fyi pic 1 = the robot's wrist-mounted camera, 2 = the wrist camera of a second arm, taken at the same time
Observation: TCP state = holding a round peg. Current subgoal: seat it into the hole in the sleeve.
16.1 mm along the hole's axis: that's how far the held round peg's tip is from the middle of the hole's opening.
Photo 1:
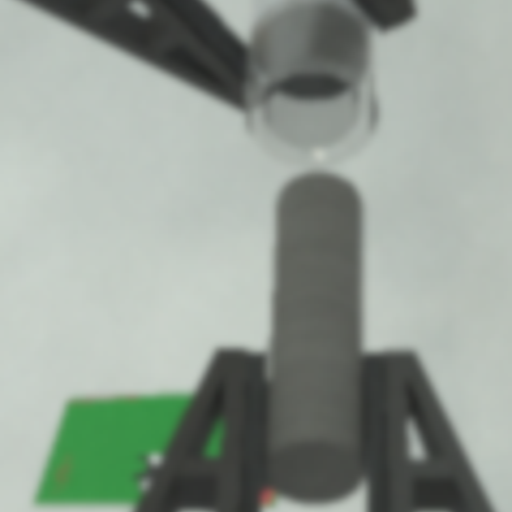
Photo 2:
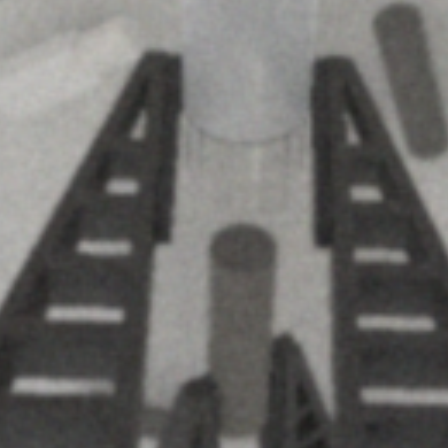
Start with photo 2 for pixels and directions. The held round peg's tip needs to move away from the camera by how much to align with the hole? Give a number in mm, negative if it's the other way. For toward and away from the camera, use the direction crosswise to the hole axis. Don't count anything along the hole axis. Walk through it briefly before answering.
Photo 2: tip at (243, 247), hole at (244, 177)
Photo 1: tip at (319, 205), hole at (311, 115)
Let g be the gap along the axis, d the offset away from photo 2's camera, and s the offset to the right in photo 2
s ≈ 0.2 mm
In photo 2 it looks 10.7 mm out along the axis: 0.73 g - 0.68 d = 10.7
In photo 1 it looks 10.6 mm out along the axis: 0.6 g + 0.66 d - 0.45 s = 10.6
Solving: g = 16.1 mm, d = 1.6 mm
So: -1.6
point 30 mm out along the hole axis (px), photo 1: (309, 277)
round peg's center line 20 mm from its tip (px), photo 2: (239, 333)
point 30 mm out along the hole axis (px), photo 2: (240, 315)
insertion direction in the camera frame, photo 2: [0.02, -0.77, -0.64]
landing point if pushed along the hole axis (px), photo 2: (245, 169)
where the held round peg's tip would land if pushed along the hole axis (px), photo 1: (319, 123)

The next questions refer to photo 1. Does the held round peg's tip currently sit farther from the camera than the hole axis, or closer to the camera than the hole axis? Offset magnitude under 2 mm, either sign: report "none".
none

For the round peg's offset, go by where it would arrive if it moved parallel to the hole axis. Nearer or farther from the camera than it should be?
farther

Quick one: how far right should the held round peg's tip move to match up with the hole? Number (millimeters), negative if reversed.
-1.1

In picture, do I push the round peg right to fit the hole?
No
